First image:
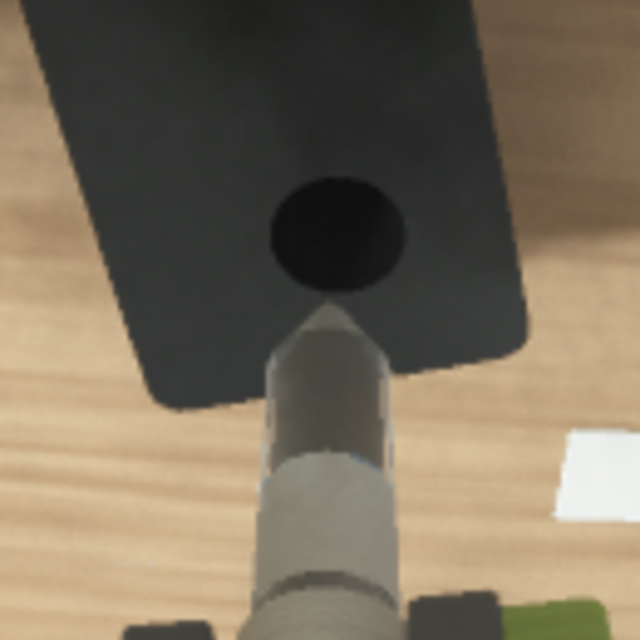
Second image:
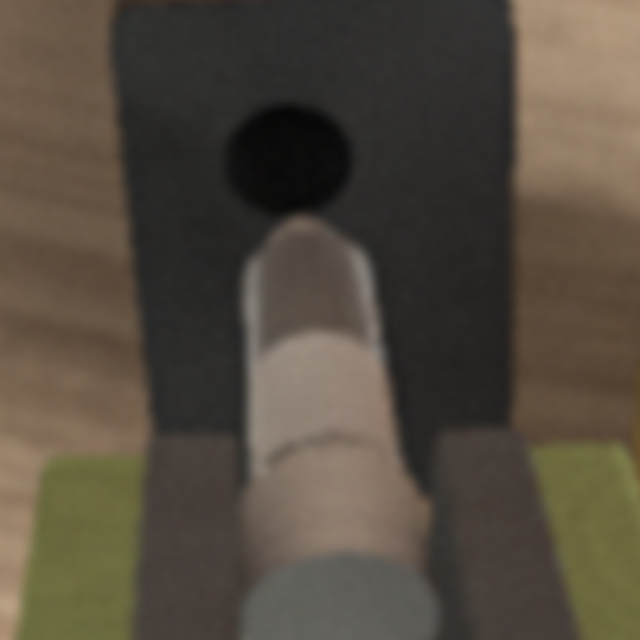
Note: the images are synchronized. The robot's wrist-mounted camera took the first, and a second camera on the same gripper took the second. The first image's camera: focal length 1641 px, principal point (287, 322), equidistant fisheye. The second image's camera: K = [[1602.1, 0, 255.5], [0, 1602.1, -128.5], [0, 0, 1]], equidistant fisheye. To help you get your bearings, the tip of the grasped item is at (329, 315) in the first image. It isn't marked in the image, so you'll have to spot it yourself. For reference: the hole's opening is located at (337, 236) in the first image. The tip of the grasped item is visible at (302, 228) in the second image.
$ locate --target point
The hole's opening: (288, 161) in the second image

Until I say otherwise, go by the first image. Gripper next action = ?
It's lined up and straight, so push it straight in.
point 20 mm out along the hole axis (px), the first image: (337, 339)
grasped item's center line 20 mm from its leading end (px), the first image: (327, 436)
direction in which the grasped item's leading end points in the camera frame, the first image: [0.03, -0.56, 0.83]
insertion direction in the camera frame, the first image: [0.02, -0.56, 0.83]
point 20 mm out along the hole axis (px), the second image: (295, 248)
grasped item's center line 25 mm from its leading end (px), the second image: (315, 359)
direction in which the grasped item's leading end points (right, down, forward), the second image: [-0.02, -0.28, 0.96]
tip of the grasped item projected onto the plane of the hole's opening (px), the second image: (296, 162)
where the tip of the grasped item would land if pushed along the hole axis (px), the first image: (329, 236)
